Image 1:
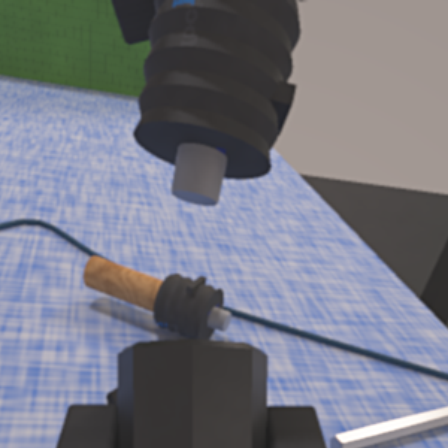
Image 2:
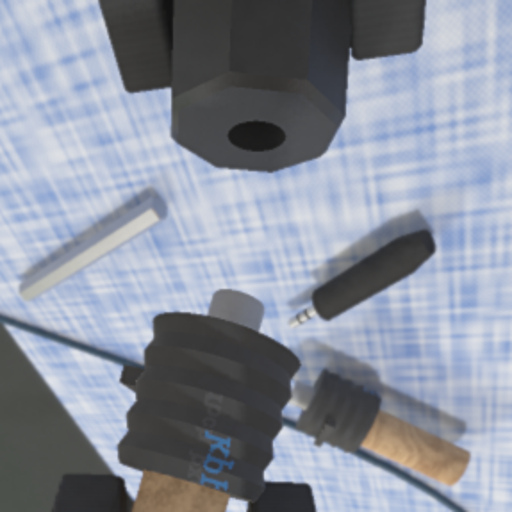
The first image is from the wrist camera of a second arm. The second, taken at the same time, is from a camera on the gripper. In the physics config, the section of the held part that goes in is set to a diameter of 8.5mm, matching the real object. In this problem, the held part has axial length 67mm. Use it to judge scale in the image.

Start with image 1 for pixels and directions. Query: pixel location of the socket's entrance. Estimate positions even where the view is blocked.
x=191, y=349
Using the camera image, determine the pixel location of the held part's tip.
x=194, y=198
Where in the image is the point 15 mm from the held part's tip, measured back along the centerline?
x=212, y=102
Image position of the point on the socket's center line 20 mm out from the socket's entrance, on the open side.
x=191, y=238
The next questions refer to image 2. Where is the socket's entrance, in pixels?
x=256, y=136
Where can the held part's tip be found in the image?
x=239, y=301
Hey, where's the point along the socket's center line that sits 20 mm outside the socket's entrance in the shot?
x=250, y=272
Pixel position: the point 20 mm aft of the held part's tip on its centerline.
x=203, y=425
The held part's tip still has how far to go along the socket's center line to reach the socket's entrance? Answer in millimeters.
25 mm
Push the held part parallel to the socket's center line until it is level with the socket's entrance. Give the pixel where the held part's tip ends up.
x=247, y=123
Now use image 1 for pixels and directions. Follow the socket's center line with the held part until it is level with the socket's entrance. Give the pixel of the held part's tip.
x=193, y=346
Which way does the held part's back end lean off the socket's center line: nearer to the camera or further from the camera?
nearer
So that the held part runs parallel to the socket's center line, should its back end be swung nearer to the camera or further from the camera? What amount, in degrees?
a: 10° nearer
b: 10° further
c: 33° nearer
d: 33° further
b
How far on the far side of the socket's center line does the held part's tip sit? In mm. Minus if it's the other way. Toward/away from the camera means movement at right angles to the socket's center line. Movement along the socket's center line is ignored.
-4
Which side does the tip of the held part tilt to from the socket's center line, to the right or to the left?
left
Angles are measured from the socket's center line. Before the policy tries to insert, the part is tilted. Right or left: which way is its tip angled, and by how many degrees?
Left, 11 degrees
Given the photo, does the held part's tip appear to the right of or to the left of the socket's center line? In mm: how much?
0 mm
